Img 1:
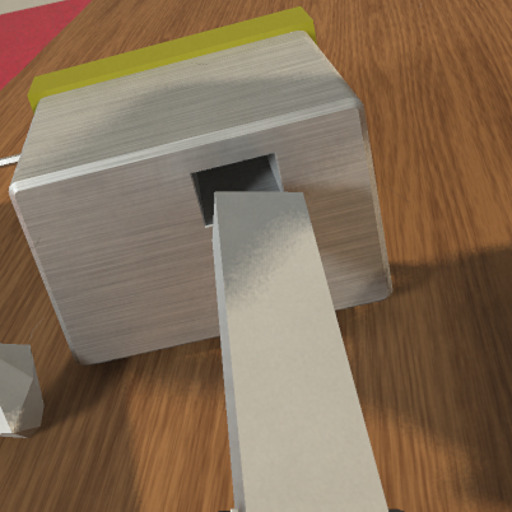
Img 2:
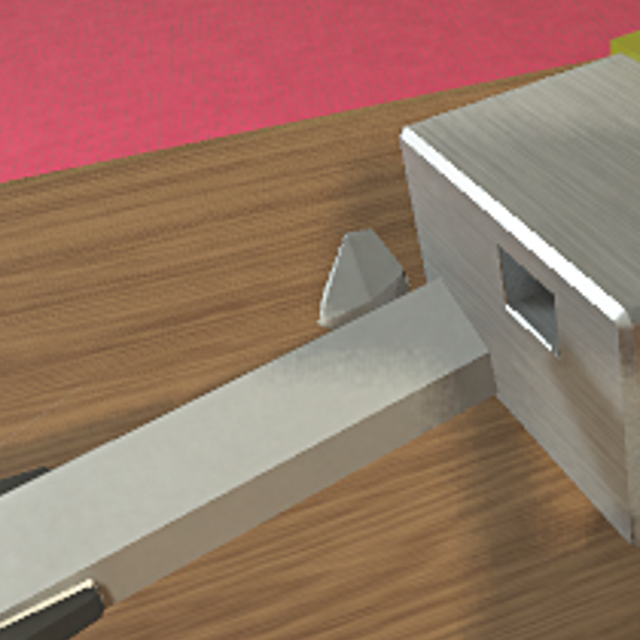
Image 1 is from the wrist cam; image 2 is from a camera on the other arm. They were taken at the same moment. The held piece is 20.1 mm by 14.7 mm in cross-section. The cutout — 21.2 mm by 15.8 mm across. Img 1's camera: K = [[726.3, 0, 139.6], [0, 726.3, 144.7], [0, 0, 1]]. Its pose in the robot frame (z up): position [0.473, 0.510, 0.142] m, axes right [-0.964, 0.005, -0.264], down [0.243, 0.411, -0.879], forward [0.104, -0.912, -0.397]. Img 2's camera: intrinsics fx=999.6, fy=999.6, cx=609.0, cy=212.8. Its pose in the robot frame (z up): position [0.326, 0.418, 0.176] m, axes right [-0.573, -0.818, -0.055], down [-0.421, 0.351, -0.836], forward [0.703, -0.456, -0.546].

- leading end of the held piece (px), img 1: (256, 216)
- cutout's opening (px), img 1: (239, 190)
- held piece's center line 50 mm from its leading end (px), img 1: (286, 391)
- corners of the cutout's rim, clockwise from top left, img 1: (191, 174), (274, 153), (286, 207), (206, 226)
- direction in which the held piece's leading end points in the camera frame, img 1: [0.03, -0.54, 0.84]
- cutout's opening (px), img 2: (528, 301)
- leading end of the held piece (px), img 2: (469, 335)
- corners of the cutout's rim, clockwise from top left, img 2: (497, 245), (553, 295), (559, 358), (506, 306)
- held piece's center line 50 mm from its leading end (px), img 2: (218, 466)
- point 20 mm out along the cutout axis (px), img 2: (439, 341)
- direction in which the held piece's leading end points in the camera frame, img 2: [0.84, -0.43, 0.33]
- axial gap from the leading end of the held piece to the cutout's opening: 14.7 mm
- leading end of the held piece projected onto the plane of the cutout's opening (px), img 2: (533, 305)
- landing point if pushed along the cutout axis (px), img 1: (247, 188)
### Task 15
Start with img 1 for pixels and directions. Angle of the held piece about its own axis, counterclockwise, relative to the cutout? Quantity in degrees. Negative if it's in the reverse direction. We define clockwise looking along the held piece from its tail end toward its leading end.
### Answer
-14.8
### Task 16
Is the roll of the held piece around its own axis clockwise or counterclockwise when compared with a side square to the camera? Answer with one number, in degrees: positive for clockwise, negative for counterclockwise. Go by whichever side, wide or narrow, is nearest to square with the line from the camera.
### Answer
11.8
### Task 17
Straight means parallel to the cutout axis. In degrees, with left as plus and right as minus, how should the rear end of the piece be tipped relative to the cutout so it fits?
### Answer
-4.4°
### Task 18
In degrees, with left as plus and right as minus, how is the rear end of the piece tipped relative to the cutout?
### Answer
+4.4°
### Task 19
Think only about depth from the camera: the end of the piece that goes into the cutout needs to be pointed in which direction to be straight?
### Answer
Away from the camera
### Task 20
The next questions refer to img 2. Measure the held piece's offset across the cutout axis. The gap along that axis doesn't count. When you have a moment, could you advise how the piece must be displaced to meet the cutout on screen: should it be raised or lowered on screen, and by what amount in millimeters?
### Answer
Raised, 1.2 mm
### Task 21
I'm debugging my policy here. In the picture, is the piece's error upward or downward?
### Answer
Downward
